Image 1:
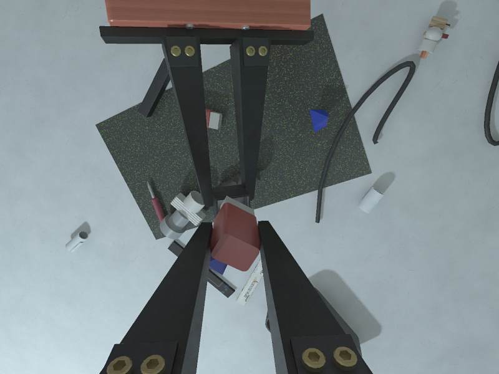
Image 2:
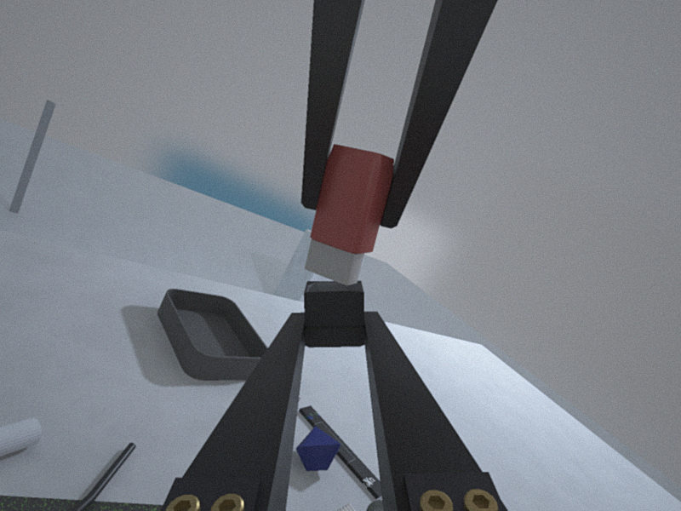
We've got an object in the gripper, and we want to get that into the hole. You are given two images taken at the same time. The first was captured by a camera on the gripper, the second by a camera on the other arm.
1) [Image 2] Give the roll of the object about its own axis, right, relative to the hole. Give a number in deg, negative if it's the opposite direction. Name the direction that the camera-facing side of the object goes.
-31
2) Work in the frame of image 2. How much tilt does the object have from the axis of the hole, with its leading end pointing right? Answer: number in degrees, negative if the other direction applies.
-14
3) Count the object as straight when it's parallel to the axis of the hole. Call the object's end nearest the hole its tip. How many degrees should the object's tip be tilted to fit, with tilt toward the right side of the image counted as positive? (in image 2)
14°
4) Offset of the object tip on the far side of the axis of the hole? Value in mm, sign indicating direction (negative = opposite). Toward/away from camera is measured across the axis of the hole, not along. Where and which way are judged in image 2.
0
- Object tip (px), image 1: (235, 211)
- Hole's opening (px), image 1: (233, 208)
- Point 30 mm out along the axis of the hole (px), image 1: (245, 228)
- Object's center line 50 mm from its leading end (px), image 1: (235, 251)
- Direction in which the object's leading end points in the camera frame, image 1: [-0.05, -0.34, 0.94]
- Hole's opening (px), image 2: (334, 286)
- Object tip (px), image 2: (333, 275)
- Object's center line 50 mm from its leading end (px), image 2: (363, 154)
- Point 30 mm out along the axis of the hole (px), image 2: (332, 213)
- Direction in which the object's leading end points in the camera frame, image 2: [-0.23, 0.95, 0.19]
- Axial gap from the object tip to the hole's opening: 4 mm
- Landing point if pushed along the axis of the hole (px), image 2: (334, 286)
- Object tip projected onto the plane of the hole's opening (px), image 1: (233, 208)
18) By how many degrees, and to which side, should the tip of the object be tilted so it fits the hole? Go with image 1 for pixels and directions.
14° to the left
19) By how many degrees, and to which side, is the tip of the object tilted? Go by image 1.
14° to the right
